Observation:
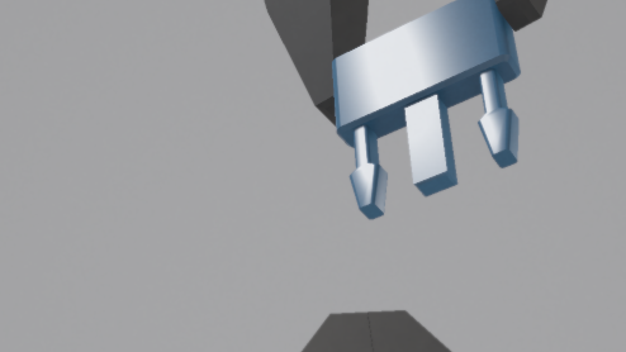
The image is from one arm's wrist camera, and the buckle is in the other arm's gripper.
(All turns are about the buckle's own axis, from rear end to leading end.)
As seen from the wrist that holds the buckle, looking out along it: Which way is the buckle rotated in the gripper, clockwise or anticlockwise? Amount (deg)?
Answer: anticlockwise, 6°
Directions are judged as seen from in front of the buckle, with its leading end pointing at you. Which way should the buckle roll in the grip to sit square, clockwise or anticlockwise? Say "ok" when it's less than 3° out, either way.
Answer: anticlockwise
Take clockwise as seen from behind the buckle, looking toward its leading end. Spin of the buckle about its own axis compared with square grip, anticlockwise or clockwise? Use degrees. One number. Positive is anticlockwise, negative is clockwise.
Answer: +6
